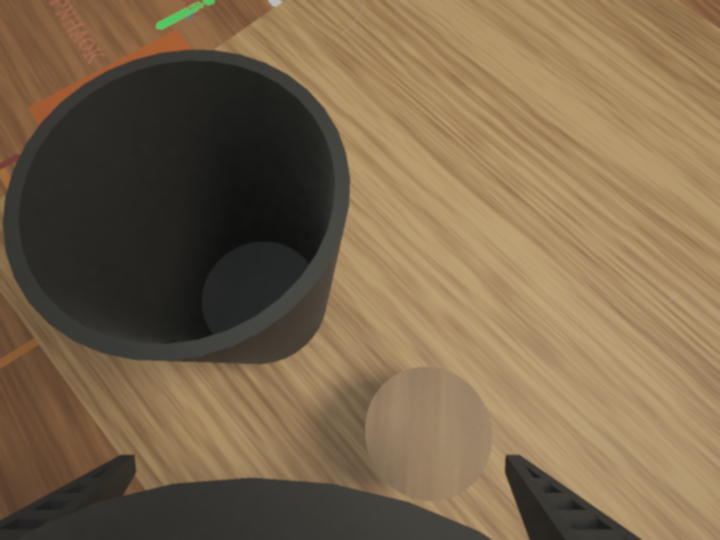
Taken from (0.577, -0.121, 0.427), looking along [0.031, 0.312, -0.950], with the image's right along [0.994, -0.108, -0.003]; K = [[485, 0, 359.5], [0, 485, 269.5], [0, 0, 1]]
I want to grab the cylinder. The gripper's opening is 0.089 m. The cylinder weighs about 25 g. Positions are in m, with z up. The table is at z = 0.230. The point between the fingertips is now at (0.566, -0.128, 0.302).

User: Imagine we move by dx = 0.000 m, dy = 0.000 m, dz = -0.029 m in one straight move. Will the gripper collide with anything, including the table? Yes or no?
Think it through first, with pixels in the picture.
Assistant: Path of the gripper's tip: (320, 463) to (328, 456)
Height above the table: 0.072 m to 0.043 m
Nothing is in the way.
Answer: No
